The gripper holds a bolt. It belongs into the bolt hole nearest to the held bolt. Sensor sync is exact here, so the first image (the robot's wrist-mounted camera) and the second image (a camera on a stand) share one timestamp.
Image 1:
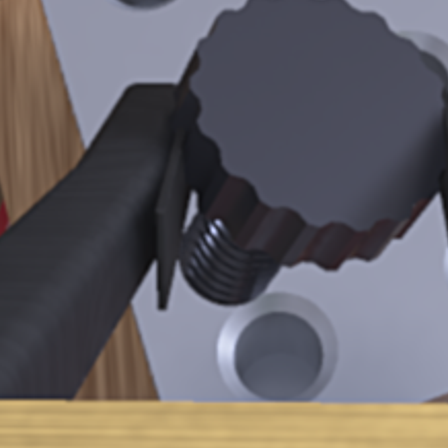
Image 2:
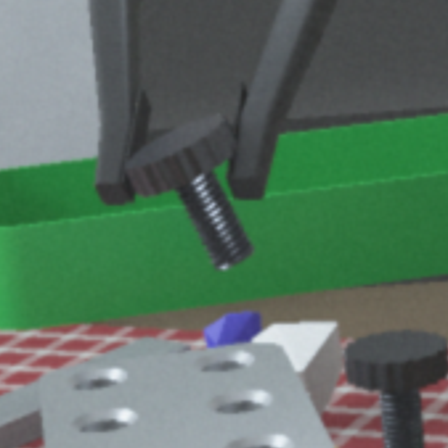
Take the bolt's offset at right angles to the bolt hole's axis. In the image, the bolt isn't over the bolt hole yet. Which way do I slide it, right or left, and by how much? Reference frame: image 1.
Right, 6 mm

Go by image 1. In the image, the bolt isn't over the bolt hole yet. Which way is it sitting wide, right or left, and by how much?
Left, 6 mm

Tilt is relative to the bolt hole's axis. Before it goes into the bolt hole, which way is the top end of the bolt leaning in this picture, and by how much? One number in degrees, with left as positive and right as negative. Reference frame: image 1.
-20.3°

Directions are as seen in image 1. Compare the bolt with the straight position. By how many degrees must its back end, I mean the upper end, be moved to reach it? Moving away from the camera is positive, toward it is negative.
-3.5°

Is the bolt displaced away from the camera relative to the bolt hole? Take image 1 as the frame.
Yes

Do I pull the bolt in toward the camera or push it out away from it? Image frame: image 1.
Pull it in toward the camera, 1 mm.

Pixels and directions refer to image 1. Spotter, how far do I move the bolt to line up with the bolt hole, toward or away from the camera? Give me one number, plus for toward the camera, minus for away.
+1 mm
